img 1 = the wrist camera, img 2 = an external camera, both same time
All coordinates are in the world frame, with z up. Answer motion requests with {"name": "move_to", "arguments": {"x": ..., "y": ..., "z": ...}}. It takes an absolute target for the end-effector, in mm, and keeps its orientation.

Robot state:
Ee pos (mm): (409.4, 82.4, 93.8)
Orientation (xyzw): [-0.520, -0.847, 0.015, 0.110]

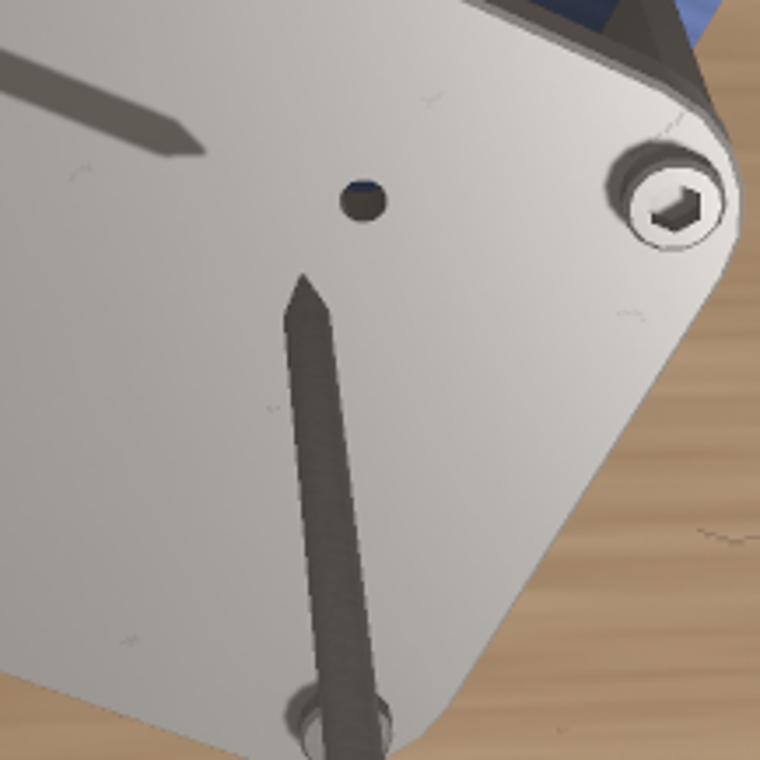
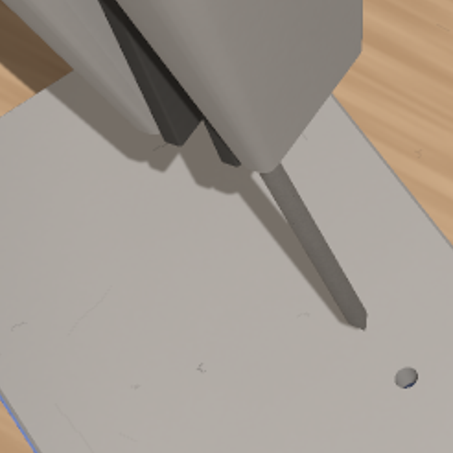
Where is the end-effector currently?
(409.4, 82.4, 93.8)
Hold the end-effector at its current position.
{"name": "move_to", "arguments": {"x": 409.4, "y": 82.4, "z": 93.8}}
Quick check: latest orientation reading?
[-0.520, -0.847, 0.015, 0.110]
